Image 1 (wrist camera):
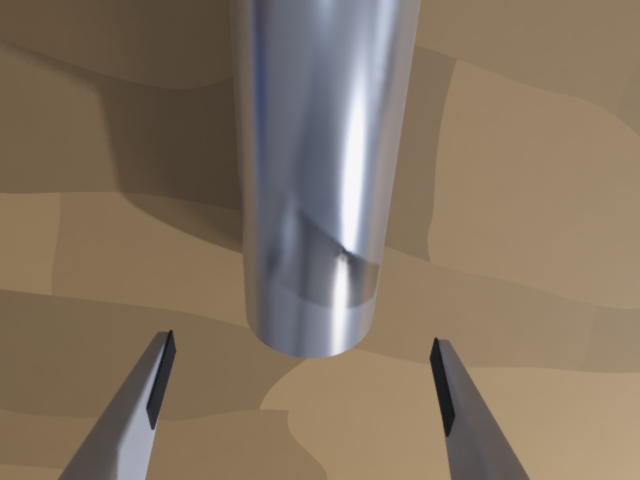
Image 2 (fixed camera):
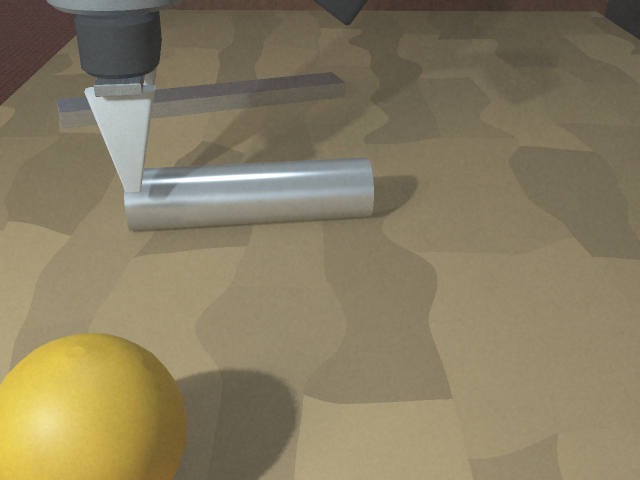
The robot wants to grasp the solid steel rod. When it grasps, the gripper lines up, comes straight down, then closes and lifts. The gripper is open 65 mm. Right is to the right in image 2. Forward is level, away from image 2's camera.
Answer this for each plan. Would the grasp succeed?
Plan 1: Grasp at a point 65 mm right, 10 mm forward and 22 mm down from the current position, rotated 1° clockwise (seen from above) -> Yes
